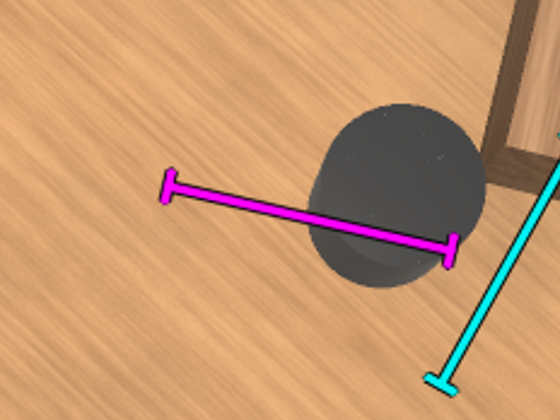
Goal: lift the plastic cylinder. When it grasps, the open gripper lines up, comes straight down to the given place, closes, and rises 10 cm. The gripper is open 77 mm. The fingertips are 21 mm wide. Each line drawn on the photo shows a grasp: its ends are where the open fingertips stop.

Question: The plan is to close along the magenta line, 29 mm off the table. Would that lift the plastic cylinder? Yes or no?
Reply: No
